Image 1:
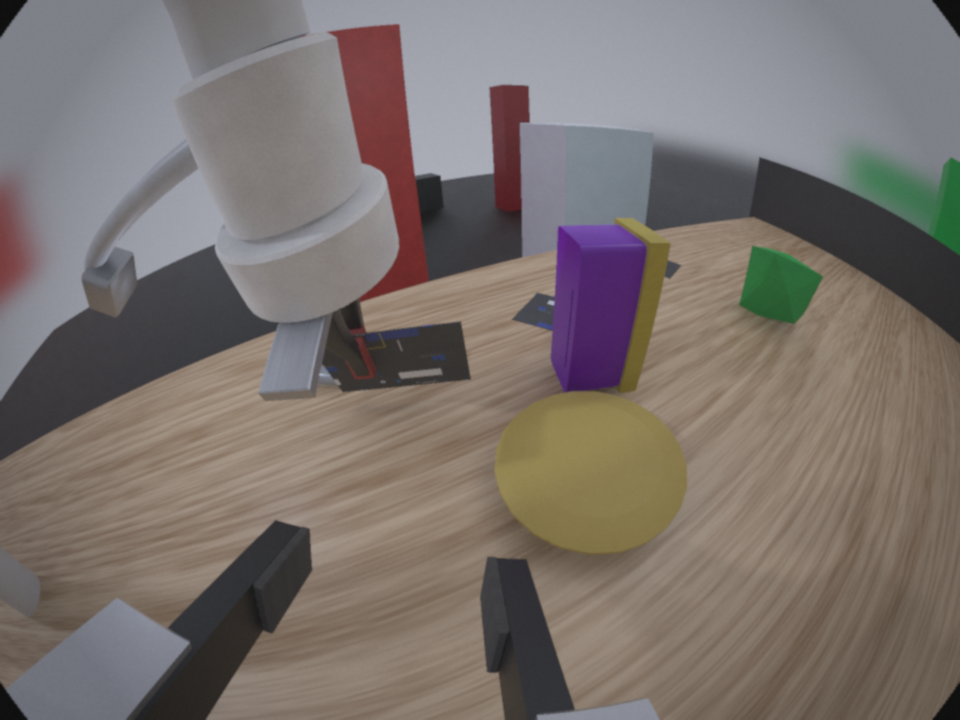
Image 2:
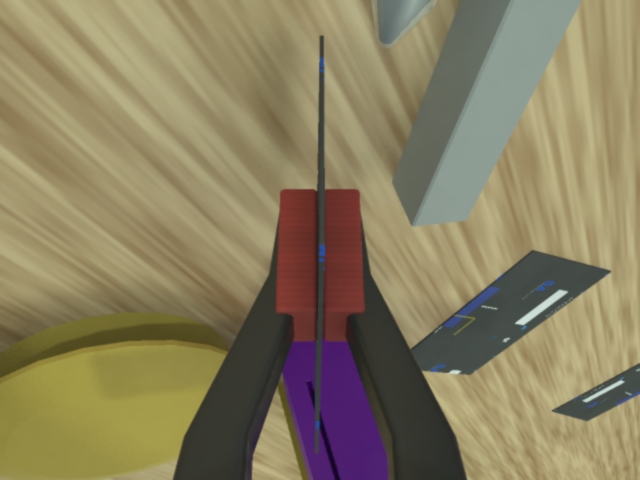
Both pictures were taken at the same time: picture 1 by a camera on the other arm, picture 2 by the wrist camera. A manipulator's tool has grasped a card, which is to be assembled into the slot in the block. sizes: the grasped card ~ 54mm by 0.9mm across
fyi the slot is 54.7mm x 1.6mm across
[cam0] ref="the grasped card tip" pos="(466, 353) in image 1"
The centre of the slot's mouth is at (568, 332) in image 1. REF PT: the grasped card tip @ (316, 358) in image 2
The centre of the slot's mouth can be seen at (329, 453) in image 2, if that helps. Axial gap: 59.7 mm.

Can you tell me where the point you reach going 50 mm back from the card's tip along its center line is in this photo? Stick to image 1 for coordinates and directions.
(381, 362)
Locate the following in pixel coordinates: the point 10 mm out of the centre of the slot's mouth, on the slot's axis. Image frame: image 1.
(552, 334)
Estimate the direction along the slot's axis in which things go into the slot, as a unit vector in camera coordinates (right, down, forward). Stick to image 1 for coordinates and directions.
[0.99, -0.12, 0.06]
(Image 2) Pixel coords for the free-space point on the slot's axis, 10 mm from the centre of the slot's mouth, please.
(329, 442)
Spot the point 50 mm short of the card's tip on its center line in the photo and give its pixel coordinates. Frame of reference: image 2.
(319, 247)
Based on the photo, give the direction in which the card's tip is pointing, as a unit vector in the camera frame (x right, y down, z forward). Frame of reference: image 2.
[-0.01, 0.62, 0.79]
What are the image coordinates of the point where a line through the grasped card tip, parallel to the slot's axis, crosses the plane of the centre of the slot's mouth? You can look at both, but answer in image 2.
(324, 435)
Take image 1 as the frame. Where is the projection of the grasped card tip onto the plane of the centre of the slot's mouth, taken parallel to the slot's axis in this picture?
(568, 341)
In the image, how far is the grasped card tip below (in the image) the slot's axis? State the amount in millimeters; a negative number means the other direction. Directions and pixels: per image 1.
5
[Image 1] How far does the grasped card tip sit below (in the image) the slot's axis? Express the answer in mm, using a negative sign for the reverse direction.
5
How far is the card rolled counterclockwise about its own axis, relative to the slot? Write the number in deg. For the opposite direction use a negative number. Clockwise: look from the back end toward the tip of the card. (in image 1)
-15.8
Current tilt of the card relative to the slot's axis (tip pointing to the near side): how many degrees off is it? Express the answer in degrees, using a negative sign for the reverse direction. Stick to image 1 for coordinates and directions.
4.1
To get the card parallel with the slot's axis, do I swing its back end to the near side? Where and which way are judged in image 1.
yes
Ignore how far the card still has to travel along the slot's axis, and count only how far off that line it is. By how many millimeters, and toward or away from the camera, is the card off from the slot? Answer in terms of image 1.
4 mm away from the camera.
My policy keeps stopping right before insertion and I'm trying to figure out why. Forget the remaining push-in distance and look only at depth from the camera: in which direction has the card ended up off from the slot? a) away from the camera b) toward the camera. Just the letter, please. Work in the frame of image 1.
a
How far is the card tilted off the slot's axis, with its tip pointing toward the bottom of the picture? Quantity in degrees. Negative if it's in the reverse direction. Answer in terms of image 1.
0.6
